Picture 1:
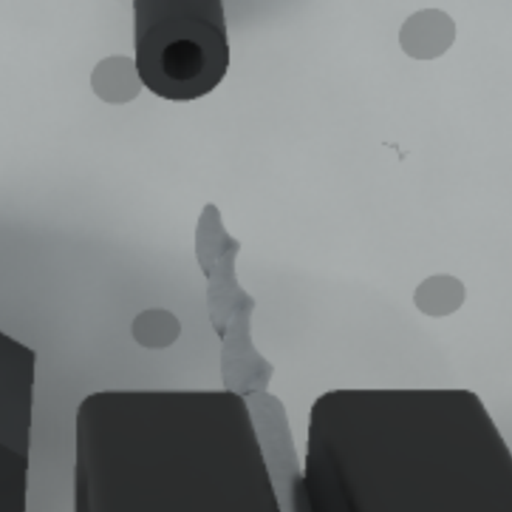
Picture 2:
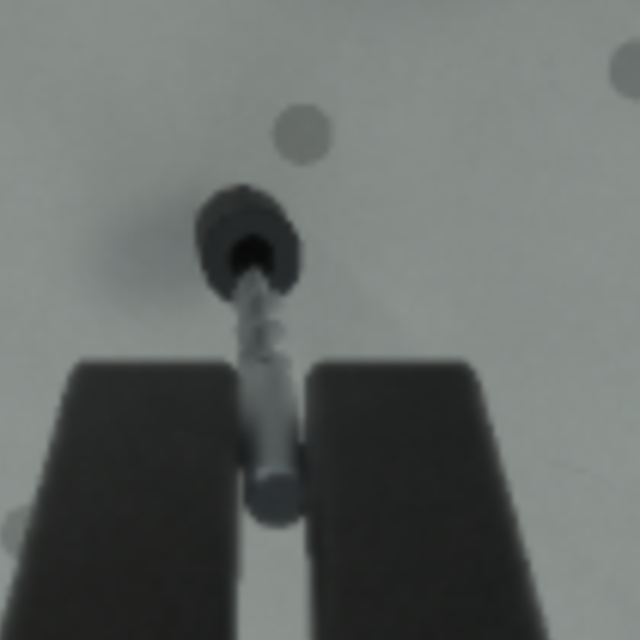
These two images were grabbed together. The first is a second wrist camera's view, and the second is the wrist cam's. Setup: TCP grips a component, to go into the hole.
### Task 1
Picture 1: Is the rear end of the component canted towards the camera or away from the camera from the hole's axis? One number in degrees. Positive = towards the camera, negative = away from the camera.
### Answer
2

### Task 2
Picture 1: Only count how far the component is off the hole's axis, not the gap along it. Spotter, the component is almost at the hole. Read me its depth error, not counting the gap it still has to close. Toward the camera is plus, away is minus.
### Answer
-2 mm

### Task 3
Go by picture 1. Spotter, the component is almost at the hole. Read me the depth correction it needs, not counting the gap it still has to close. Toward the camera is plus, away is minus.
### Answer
+2 mm

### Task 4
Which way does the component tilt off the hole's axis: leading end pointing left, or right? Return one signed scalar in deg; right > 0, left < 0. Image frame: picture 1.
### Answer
-3

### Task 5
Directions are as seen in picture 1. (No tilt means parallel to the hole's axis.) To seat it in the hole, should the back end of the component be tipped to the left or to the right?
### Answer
left

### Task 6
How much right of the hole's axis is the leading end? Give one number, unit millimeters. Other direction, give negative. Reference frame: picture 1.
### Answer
1

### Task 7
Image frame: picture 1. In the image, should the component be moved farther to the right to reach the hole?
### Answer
No
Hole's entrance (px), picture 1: (182, 60)
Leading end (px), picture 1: (212, 222)
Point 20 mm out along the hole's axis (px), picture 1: (191, 154)
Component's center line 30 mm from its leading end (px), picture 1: (259, 422)
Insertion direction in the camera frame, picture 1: [0.10, -0.53, 0.84]
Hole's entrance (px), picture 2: (252, 258)
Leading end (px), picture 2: (258, 291)
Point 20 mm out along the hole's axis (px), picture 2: (269, 298)
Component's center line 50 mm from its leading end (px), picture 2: (276, 487)
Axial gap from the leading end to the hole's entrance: 28 mm
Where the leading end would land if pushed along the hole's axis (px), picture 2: (235, 236)
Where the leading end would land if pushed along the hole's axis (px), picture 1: (196, 79)
